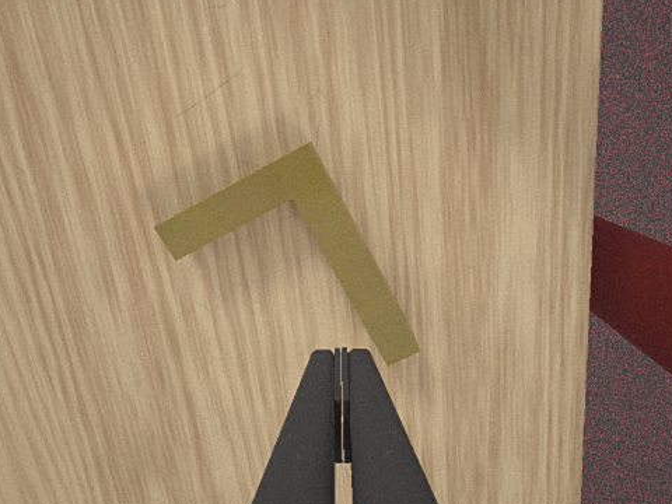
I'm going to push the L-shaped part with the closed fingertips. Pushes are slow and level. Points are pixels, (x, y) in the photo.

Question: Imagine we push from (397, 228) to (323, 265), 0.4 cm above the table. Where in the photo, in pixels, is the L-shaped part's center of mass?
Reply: (307, 240)

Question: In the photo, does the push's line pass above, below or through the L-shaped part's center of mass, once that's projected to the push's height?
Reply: Below it

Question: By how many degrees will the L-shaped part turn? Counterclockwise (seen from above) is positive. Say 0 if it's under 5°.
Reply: -24
